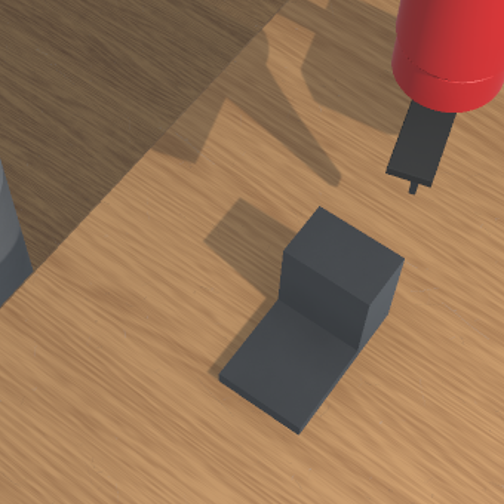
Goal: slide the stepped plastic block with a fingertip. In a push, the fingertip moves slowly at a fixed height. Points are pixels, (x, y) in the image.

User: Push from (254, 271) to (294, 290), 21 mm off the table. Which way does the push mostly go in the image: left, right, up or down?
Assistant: right

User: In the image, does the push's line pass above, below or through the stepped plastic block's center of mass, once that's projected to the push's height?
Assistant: Through it

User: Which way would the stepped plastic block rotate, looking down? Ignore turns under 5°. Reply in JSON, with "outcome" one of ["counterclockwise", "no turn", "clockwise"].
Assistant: {"outcome": "no turn"}
